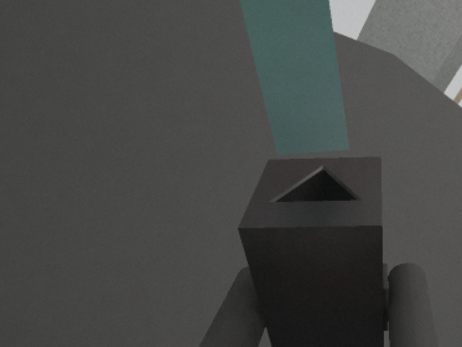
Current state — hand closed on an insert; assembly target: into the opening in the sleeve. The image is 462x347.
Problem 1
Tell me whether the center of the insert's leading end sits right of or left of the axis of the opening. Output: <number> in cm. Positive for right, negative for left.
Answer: 0.12
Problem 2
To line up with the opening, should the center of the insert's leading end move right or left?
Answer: left
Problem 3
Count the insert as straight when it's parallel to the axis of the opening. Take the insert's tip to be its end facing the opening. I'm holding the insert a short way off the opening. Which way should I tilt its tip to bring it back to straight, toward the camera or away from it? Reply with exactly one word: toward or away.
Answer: away
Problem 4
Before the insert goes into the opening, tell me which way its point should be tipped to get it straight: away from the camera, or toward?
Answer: Away
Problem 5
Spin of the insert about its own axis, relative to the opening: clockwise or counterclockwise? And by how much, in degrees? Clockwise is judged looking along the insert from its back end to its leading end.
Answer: 6° clockwise
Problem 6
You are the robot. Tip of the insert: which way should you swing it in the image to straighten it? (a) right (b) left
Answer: b
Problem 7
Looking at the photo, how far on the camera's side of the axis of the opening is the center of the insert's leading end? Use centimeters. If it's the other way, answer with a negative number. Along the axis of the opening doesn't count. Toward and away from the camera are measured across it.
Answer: -0.87
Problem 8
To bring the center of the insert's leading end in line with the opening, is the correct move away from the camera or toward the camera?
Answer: toward
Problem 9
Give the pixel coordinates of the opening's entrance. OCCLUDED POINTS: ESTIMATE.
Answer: [318, 188]
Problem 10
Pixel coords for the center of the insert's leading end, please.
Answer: [317, 145]
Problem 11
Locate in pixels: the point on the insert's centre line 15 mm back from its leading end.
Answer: [305, 79]
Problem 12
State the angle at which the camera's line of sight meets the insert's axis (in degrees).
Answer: 74
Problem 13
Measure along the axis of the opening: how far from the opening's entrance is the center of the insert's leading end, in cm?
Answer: 0.72 cm
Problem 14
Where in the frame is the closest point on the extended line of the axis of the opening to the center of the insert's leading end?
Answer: [314, 160]
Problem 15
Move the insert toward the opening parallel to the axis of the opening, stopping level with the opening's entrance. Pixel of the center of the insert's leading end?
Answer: [320, 172]
